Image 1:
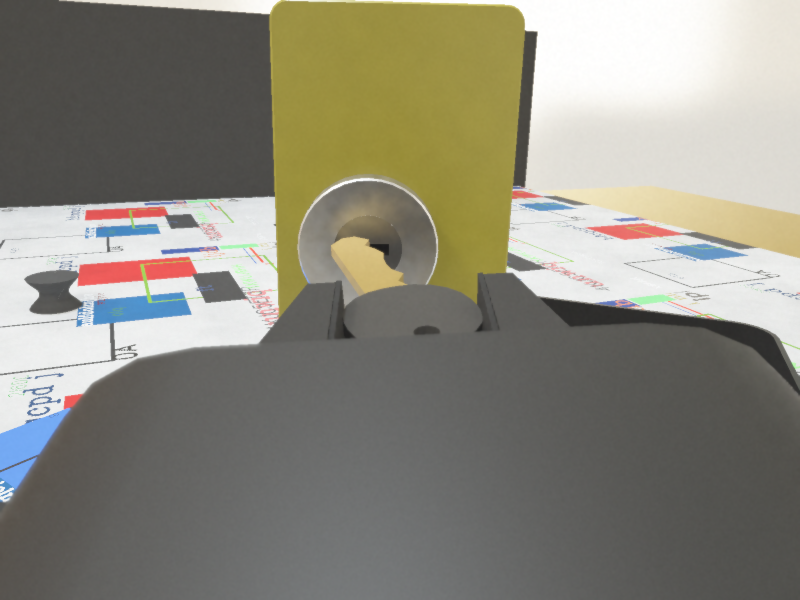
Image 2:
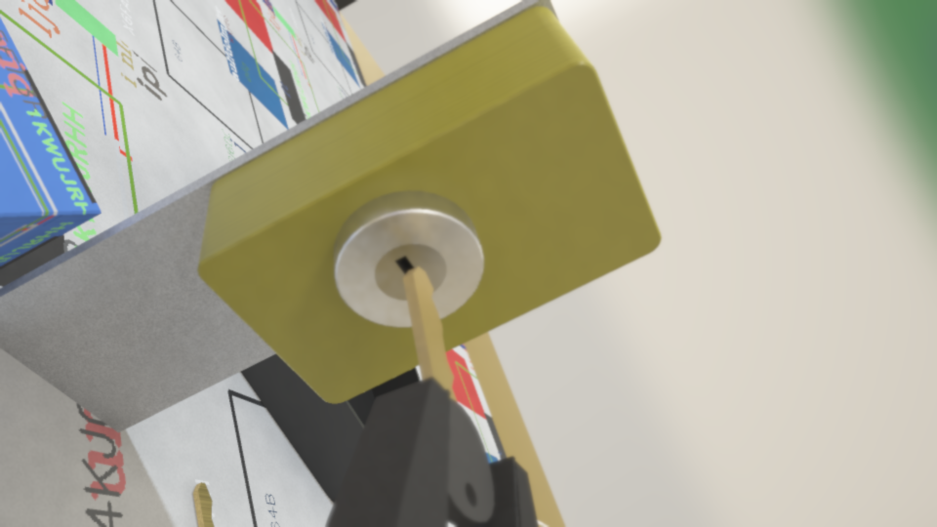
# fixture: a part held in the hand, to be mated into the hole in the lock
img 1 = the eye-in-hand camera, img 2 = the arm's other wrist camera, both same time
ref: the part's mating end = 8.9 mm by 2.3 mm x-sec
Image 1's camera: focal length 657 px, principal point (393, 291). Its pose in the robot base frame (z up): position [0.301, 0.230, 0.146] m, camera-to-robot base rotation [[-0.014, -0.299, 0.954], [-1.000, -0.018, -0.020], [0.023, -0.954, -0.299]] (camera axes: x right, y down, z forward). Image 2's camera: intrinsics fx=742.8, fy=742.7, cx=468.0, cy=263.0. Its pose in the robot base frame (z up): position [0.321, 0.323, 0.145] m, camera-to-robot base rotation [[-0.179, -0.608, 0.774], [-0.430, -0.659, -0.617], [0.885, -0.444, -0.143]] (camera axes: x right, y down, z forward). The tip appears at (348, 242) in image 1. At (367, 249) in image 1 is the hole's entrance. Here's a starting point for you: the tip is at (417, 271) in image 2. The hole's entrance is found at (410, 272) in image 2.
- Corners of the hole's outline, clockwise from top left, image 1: (346, 243), (389, 244), (388, 255), (346, 254)
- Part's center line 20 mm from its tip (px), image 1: (377, 278)
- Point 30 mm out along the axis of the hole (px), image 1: (364, 290)
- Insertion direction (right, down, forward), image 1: [-0.01, -0.30, 0.95]
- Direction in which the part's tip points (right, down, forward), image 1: [-0.32, -0.40, 0.86]
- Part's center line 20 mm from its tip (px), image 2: (435, 362)
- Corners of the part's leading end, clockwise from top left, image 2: (408, 271), (418, 266), (425, 271), (415, 276)
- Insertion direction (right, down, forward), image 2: [-0.18, -0.61, 0.77]
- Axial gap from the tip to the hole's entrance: 5.7 mm
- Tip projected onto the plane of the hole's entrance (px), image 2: (413, 254)
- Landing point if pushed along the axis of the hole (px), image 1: (349, 236)

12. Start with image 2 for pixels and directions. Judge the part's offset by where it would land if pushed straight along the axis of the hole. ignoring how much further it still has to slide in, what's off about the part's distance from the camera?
it's too close

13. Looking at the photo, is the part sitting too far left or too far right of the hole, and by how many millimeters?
Too far right, 1.3 mm

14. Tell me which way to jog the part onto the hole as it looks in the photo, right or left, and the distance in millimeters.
Left, 1.3 millimeters

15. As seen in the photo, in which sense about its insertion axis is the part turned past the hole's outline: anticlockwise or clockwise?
anticlockwise

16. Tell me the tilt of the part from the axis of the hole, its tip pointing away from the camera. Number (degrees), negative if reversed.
-19

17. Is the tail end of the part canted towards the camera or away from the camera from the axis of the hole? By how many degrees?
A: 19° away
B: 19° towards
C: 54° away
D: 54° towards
A

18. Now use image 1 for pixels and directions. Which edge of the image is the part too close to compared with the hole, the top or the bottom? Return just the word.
top

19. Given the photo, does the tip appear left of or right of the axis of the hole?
Left

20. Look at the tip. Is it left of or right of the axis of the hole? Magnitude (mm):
Left, 3.9 mm
